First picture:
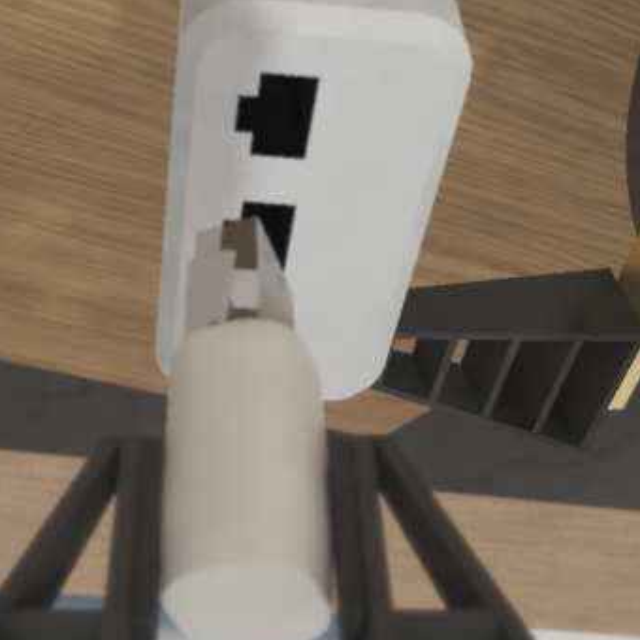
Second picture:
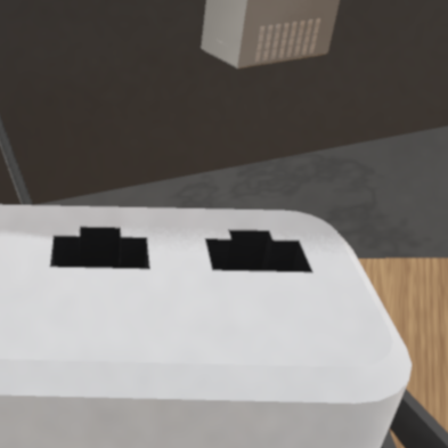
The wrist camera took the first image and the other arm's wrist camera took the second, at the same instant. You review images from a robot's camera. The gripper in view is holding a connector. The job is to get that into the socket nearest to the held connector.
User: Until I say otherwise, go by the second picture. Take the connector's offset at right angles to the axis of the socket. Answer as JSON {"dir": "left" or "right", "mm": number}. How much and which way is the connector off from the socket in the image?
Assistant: {"dir": "left", "mm": 3.3}
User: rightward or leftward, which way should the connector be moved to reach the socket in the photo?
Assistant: rightward
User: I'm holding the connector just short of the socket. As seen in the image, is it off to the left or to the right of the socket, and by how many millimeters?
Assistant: To the left, 3.3 mm
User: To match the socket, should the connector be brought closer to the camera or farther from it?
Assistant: Closer
